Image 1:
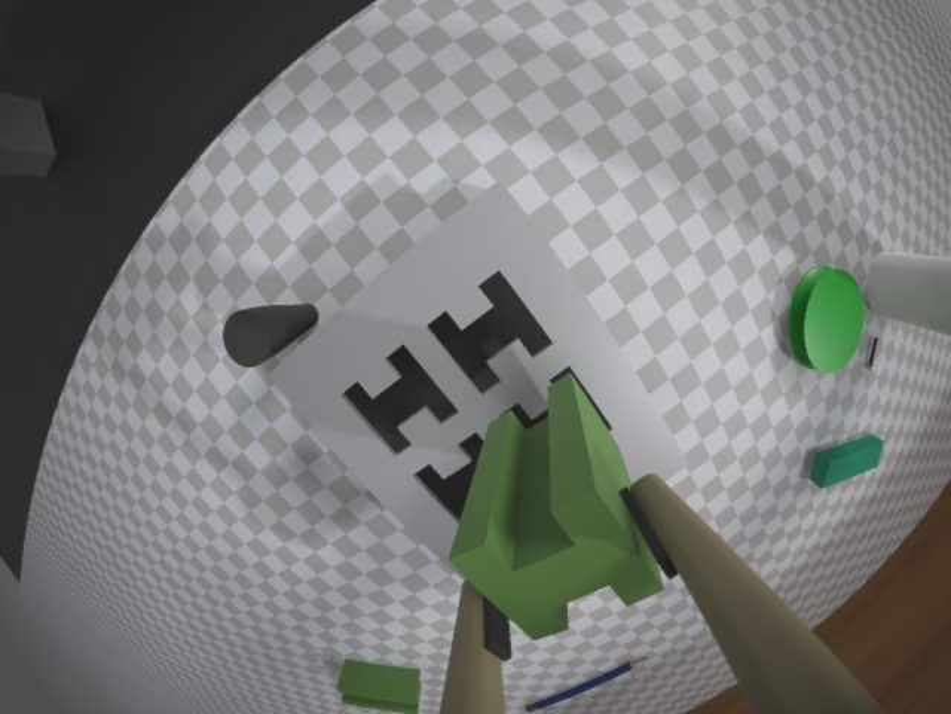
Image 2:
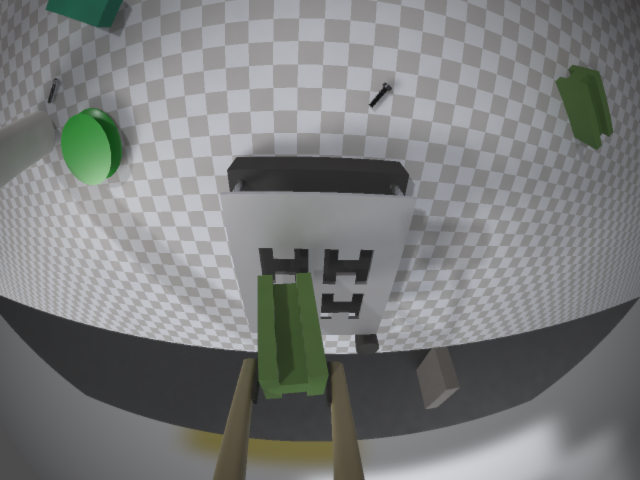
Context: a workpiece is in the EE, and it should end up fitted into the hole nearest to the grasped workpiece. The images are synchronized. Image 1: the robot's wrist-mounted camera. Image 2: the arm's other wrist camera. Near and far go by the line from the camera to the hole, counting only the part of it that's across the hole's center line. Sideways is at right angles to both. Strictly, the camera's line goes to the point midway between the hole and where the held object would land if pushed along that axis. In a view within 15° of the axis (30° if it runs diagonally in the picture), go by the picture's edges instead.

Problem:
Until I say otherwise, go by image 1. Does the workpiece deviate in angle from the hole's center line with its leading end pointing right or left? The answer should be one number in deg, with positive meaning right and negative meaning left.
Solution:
+8

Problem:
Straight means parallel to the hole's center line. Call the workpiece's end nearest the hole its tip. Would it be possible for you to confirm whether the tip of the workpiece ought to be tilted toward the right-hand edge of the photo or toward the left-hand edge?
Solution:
It ought to be tilted toward the left-hand edge.

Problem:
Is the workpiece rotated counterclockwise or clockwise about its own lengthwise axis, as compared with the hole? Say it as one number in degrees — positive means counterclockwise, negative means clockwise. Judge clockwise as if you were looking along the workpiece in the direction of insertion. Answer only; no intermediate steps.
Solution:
-1

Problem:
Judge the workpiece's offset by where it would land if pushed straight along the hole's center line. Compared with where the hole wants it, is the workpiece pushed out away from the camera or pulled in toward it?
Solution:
Pulled in

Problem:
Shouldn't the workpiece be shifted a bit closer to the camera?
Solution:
No

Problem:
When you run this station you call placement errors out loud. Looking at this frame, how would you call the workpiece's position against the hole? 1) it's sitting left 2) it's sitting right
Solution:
1

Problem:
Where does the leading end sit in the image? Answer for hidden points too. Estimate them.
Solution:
[555, 435]

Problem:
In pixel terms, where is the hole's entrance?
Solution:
[557, 423]

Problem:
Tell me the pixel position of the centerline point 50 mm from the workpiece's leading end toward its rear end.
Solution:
[560, 546]

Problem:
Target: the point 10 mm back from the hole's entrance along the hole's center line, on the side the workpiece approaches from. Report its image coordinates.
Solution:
[563, 435]

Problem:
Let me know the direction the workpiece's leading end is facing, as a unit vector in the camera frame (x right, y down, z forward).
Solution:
[0.15, -0.26, 0.95]

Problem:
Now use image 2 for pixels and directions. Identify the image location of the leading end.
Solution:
[285, 290]

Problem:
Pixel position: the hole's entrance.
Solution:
[284, 266]

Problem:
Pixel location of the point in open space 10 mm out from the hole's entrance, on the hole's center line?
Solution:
[283, 278]

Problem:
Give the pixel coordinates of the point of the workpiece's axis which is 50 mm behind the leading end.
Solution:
[292, 370]

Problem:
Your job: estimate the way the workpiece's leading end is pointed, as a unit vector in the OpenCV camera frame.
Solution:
[-0.15, -0.65, 0.75]

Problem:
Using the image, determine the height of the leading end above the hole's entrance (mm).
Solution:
15.7 mm

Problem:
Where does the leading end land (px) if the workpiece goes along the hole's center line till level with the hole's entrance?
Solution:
[287, 272]

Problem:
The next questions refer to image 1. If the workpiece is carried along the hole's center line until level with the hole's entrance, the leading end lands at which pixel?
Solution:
[547, 416]
